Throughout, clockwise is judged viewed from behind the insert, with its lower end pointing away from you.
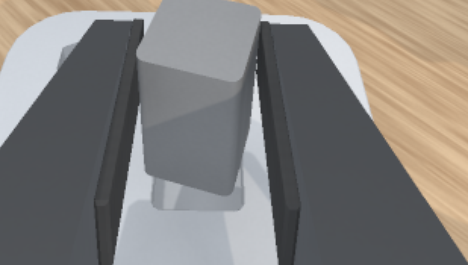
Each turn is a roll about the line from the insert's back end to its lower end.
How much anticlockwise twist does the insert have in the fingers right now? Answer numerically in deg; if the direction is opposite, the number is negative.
-15.3
